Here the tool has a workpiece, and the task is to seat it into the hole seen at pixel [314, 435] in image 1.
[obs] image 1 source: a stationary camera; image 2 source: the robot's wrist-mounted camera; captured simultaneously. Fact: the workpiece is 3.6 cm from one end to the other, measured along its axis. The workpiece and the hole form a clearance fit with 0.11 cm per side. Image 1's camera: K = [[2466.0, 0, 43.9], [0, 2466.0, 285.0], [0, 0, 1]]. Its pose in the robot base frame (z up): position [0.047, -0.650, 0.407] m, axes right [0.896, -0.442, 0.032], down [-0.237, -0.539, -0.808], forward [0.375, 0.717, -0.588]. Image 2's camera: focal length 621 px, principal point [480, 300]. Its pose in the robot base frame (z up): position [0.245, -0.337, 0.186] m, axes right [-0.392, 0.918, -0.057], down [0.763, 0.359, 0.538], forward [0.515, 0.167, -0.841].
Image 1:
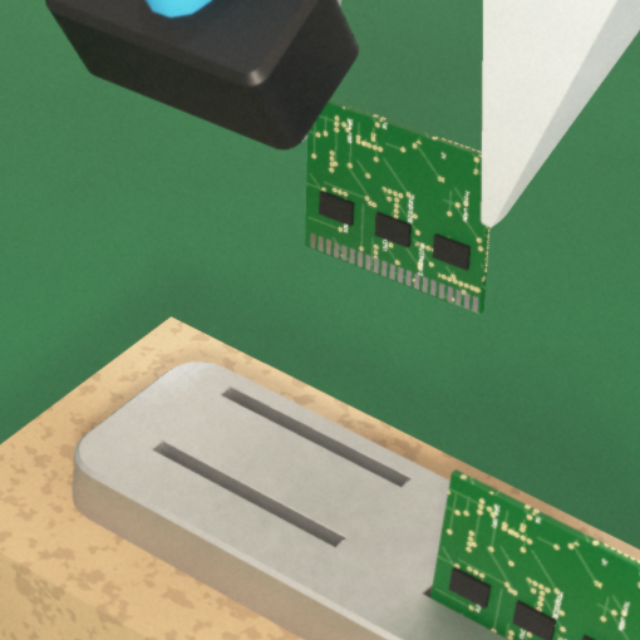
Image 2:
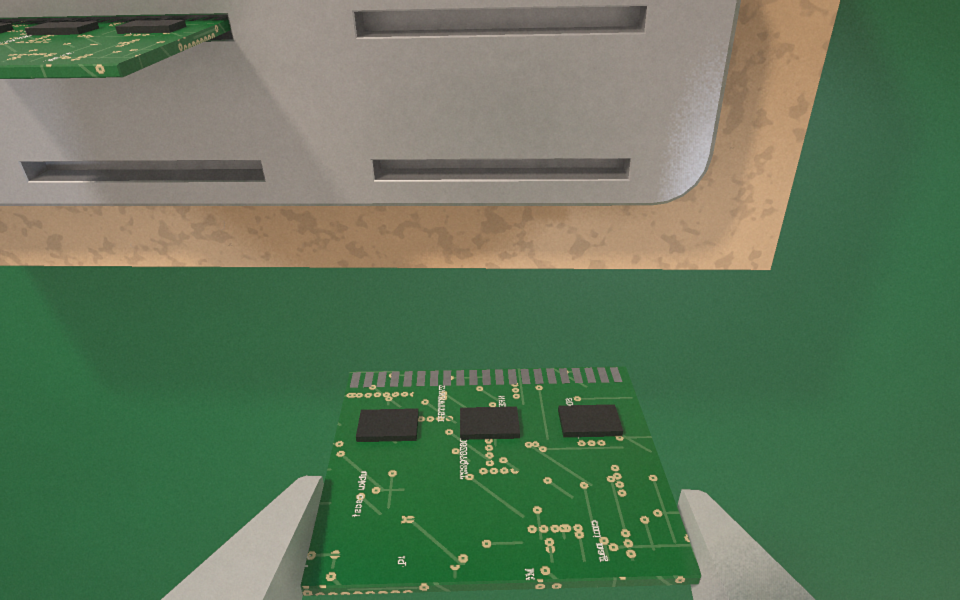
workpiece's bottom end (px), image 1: [392, 278]
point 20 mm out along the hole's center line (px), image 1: [323, 359]
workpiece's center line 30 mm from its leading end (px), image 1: [398, 152]
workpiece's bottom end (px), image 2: [488, 372]
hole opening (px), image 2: [499, 170]
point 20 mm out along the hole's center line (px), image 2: [495, 218]
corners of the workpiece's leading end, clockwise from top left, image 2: [351, 370], [623, 365], [622, 373], [352, 378]
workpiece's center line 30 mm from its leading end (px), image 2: [499, 535]
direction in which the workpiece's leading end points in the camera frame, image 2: [-0.03, -0.54, 0.84]
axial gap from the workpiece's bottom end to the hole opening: 28.8 mm
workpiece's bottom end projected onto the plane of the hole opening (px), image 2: [495, 278]
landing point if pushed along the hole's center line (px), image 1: [376, 387]
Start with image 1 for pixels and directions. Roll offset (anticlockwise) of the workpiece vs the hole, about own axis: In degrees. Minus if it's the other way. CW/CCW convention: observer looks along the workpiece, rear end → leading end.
-1
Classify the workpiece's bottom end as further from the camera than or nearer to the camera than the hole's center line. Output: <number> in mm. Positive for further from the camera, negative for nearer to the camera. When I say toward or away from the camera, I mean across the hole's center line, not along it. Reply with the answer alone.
19.0
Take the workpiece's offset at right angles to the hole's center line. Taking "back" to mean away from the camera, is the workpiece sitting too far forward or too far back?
too far back
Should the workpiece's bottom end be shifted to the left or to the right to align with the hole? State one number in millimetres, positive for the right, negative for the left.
-11.7
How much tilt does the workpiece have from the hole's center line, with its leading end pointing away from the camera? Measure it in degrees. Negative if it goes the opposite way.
-2
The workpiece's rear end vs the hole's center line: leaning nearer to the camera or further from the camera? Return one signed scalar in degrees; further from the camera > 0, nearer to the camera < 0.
2
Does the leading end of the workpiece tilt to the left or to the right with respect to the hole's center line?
right
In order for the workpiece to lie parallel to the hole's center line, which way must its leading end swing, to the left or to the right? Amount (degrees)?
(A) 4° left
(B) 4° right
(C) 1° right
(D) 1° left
A
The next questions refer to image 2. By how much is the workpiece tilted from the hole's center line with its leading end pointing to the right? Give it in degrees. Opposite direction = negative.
-5
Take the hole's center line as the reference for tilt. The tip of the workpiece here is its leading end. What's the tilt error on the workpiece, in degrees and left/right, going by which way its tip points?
5° left
